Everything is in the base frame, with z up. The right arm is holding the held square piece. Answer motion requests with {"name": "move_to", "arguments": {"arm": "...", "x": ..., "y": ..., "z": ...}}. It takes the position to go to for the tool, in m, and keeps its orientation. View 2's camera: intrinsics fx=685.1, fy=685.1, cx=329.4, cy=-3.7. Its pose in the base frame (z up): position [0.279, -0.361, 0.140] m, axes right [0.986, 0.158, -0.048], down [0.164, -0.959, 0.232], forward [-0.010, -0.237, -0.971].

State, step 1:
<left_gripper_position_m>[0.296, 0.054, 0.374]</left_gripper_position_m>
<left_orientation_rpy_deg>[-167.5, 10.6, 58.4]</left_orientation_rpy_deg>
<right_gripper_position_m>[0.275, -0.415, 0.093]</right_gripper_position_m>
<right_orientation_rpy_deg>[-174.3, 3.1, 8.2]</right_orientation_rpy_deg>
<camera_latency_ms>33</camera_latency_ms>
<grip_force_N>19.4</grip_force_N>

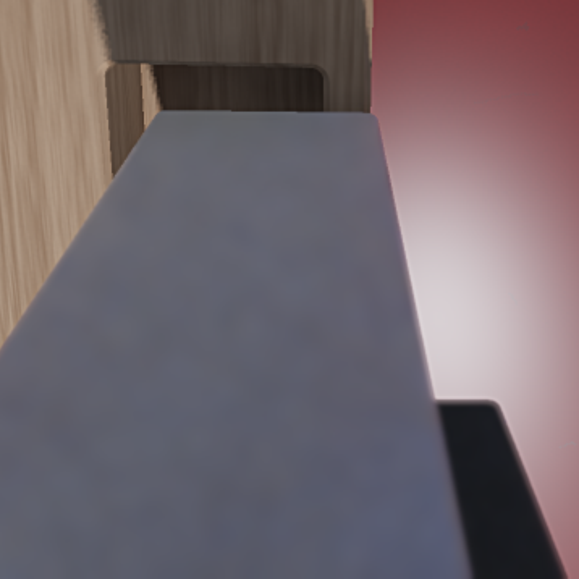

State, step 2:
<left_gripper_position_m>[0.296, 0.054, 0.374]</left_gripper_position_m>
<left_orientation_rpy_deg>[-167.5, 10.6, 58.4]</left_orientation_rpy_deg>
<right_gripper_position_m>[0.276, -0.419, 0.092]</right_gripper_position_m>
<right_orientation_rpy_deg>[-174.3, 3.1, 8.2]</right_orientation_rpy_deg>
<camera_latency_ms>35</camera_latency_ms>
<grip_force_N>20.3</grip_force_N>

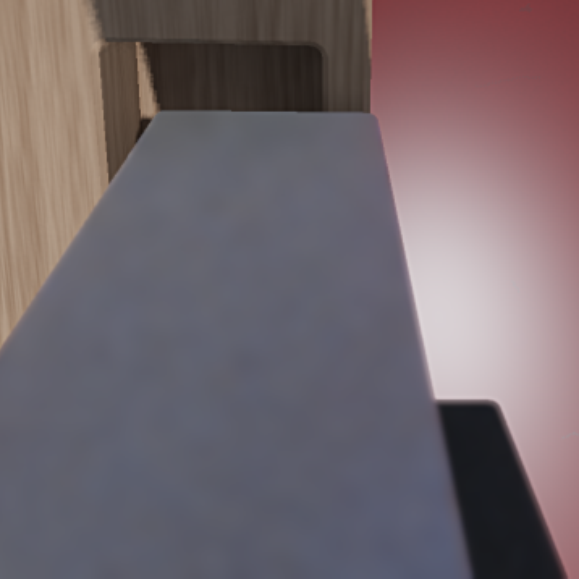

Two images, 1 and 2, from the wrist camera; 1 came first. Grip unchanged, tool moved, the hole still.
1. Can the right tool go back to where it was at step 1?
{"name": "move_to", "arguments": {"arm": "right", "x": 0.275, "y": -0.415, "z": 0.093}}
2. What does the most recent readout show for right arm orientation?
[-174.3, 3.1, 8.2]
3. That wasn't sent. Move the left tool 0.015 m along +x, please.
{"name": "move_to", "arguments": {"arm": "left", "x": 0.311, "y": 0.054, "z": 0.374}}
